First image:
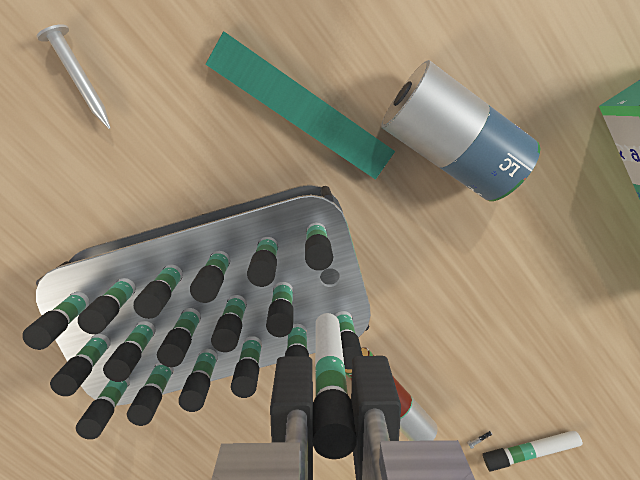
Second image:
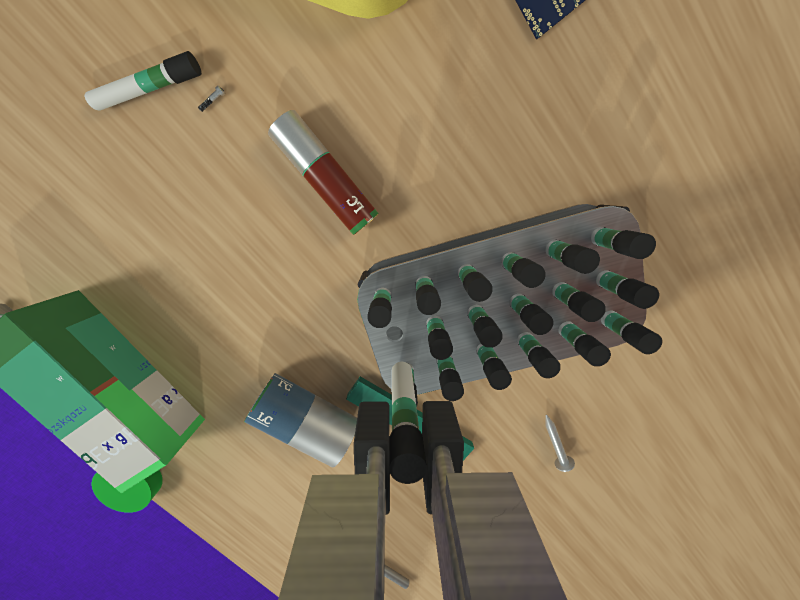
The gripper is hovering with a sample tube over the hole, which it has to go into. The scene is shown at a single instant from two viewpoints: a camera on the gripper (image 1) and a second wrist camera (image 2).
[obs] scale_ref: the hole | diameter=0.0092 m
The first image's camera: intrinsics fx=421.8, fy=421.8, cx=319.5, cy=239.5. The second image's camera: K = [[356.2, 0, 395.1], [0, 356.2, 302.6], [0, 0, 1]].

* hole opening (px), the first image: x=330, y=277
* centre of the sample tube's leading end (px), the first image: x=327, y=322
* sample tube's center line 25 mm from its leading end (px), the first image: x=329, y=362
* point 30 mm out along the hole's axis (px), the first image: x=334, y=307
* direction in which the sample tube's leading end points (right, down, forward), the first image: [-0.01, -0.30, 0.95]
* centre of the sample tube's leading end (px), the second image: x=401, y=369
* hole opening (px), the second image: x=394, y=334
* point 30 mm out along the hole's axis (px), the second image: x=393, y=359
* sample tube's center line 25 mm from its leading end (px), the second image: x=403, y=402
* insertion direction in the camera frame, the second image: [0.01, -0.31, 0.95]
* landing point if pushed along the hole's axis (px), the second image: x=401, y=333
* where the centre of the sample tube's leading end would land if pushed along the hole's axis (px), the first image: x=322, y=279
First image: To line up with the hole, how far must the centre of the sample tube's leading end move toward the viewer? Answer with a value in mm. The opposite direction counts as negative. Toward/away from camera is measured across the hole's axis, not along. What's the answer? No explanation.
0.2
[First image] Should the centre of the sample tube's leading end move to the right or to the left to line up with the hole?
right
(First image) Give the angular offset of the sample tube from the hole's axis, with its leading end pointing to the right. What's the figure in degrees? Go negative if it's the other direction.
1
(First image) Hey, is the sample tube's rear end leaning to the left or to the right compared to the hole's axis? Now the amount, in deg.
left, 1°
